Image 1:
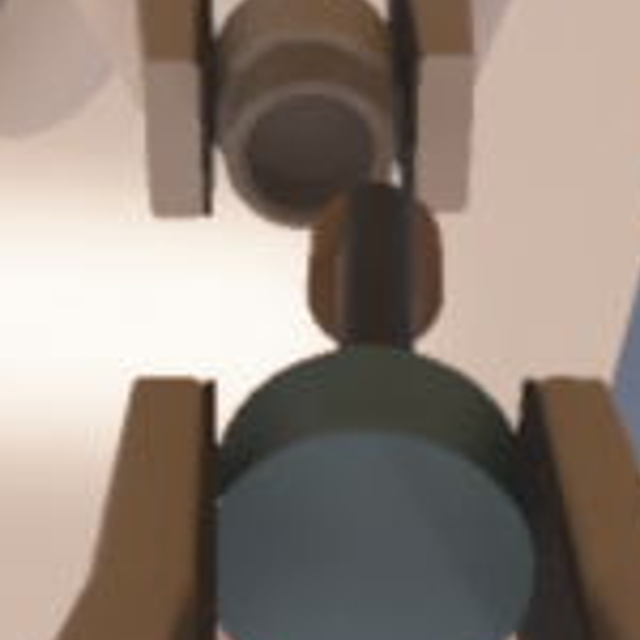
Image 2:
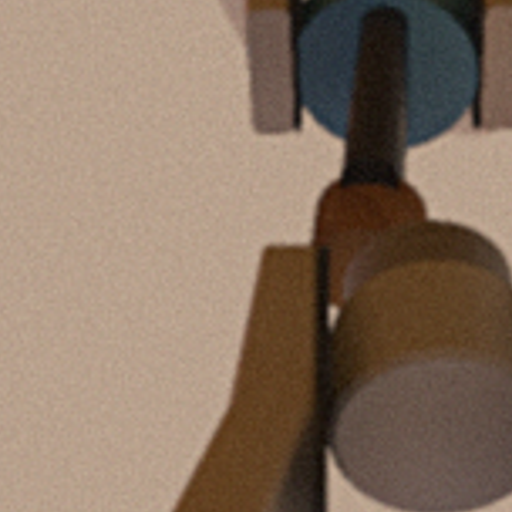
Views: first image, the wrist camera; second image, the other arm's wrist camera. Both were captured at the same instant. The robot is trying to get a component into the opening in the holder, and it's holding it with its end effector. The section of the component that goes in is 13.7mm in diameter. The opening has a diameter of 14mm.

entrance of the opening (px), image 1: (310, 157)
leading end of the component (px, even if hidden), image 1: (375, 242)
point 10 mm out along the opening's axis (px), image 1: (313, 203)
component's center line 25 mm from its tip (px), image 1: (372, 366)
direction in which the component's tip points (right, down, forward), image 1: [0.07, -0.54, 0.84]
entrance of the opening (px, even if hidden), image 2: (428, 288)
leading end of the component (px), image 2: (365, 273)
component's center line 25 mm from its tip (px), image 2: (377, 150)
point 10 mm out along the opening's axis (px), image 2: (423, 235)
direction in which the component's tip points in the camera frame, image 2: [-0.06, 0.64, -0.77]
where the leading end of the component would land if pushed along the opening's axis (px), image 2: (367, 324)
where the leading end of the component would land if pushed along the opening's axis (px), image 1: (370, 198)
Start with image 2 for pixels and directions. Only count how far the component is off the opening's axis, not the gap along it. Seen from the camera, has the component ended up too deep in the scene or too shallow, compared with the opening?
Too deep
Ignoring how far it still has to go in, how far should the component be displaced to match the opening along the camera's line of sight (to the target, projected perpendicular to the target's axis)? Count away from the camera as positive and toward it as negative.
-5 mm
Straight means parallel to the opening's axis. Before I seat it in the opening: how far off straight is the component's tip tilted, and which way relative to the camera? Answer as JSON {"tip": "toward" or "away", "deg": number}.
{"tip": "away", "deg": 3}
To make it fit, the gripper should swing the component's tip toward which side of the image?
Right
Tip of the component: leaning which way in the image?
Left
